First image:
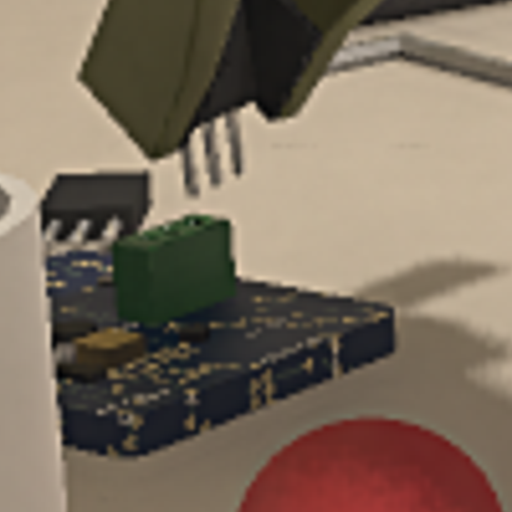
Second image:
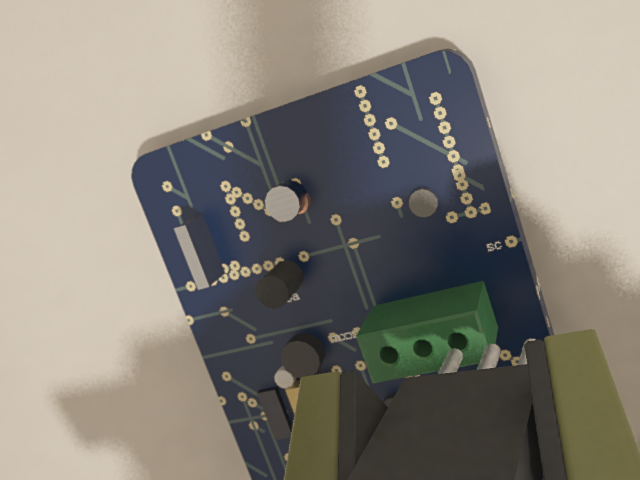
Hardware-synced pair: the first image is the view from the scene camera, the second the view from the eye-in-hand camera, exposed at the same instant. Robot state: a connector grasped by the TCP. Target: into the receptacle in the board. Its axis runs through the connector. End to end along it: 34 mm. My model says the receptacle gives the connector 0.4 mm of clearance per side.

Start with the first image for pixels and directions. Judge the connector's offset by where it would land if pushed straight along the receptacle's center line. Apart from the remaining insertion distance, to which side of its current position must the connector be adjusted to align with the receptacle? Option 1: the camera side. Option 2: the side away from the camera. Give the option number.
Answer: 1

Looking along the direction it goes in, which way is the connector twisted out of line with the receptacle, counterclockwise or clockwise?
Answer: It's twisted 2° clockwise out of line.

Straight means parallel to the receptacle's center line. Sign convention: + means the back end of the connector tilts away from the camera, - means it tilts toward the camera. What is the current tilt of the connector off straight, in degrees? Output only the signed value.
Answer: -4

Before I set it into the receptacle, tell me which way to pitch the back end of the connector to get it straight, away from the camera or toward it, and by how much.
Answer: Away from the camera by 4°

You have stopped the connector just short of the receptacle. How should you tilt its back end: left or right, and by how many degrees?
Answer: Right, 4°

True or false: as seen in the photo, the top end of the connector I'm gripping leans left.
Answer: True

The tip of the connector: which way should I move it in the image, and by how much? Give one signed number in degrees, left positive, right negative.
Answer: 4°

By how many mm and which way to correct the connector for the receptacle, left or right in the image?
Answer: 7.4 mm left

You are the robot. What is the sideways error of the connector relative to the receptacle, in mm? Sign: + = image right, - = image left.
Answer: +7.4 mm

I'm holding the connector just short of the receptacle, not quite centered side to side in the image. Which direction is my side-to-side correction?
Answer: Leftward.
